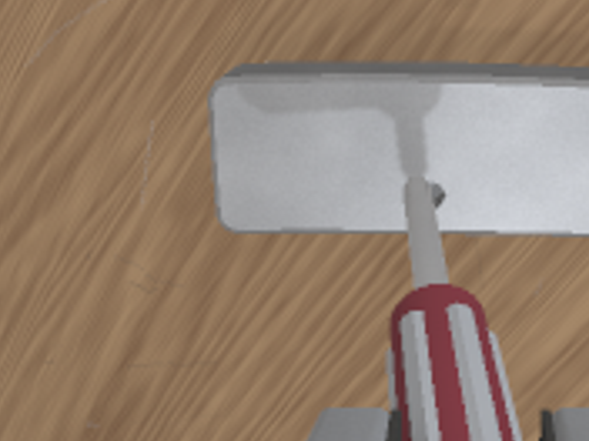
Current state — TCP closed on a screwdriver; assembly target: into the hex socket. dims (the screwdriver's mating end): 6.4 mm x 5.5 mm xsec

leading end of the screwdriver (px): (416, 187)
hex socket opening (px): (430, 195)
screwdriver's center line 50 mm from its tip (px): (435, 308)
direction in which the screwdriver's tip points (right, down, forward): [-0.13, -0.57, 0.81]
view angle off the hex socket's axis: 18.4°
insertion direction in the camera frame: [-0.05, -0.47, 0.88]
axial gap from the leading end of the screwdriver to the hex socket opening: 5.9 mm
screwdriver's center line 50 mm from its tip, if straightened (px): (412, 277)
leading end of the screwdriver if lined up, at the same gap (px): (430, 203)
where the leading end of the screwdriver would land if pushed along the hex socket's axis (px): (416, 179)
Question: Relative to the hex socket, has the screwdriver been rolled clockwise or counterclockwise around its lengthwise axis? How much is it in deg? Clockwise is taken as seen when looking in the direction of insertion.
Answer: Unclear from this view: somewhere between 24.0° clockwise and 6.0° counterclockwise. I'd look again from closer, or from another side.
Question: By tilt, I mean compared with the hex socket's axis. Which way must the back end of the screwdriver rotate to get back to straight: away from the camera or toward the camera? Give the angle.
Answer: Toward the camera, 6.8°
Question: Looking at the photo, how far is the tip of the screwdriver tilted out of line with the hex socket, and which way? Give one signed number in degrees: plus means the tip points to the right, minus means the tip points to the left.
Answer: -4.7°
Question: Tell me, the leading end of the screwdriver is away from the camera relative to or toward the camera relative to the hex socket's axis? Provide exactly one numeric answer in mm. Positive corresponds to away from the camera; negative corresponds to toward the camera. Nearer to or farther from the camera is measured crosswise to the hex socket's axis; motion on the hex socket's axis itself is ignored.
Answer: -3.8
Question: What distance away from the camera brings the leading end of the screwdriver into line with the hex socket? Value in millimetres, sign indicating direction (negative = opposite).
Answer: 3.8
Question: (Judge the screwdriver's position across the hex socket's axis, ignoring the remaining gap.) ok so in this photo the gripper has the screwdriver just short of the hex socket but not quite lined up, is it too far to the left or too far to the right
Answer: too far to the left
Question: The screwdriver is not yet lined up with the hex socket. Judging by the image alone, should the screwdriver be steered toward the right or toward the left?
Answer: Toward the right
